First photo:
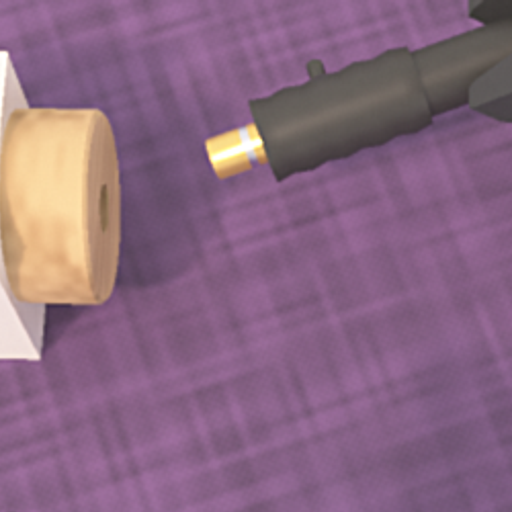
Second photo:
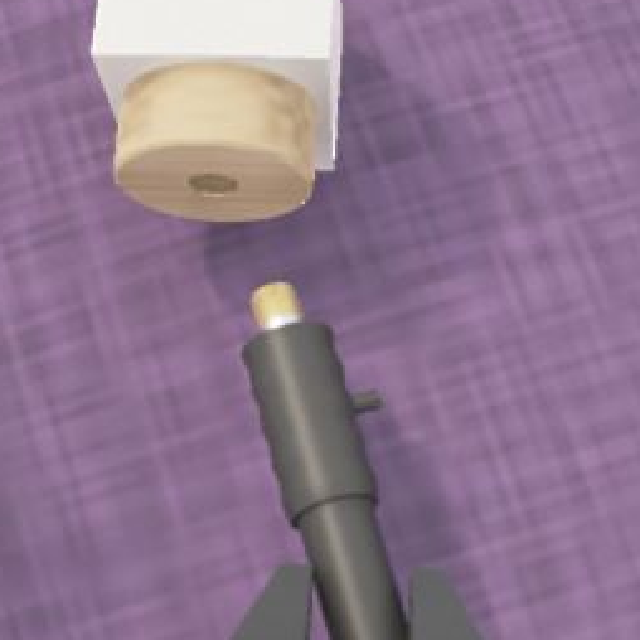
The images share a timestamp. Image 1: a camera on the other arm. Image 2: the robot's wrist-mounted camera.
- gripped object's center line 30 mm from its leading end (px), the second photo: (358, 597)
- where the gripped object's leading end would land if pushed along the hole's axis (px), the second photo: (280, 192)
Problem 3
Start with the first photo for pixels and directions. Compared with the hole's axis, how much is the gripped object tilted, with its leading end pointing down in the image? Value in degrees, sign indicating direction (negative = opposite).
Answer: 20.6
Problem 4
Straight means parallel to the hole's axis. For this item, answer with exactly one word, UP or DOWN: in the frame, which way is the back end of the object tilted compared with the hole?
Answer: UP
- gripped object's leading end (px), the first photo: (212, 160)
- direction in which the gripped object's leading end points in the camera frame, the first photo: [-0.94, 0.33, 0.06]
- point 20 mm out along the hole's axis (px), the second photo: (195, 388)
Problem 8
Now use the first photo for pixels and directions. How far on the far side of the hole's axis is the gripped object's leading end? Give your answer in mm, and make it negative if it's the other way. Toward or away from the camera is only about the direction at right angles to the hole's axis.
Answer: 4
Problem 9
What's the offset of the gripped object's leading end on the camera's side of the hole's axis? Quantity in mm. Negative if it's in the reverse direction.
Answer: -4
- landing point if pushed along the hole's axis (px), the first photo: (110, 157)
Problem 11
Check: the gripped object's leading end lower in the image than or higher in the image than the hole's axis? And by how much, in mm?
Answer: higher, 5 mm
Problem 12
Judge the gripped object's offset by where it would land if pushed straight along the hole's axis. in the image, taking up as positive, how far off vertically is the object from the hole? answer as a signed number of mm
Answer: +5 mm
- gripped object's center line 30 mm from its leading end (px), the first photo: (493, 58)
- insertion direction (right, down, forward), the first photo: [-1.00, -0.02, 0.00]
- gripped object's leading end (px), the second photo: (272, 294)
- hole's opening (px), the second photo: (213, 185)
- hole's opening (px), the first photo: (104, 208)
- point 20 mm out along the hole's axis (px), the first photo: (305, 213)
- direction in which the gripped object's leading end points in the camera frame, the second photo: [-0.25, -0.92, 0.29]
